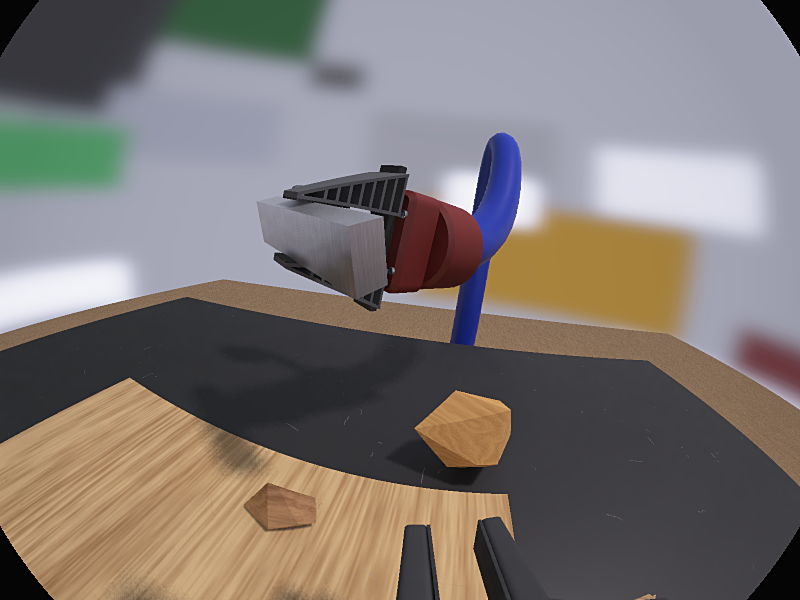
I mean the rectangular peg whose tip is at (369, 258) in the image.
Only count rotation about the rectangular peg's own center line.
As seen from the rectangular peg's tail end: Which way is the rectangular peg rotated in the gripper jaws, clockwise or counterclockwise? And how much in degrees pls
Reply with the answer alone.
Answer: Clockwise, 19.9 deg
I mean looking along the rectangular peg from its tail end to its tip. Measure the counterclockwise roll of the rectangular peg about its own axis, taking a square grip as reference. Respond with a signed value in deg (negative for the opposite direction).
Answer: -19.9
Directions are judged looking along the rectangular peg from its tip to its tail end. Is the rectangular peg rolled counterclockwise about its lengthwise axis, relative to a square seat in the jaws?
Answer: Yes
